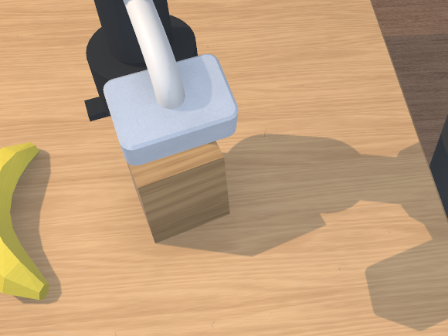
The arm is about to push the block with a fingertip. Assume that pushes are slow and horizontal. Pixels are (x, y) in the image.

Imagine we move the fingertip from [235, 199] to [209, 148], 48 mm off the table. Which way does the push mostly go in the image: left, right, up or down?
up

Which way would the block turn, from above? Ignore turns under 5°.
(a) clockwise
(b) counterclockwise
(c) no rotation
b
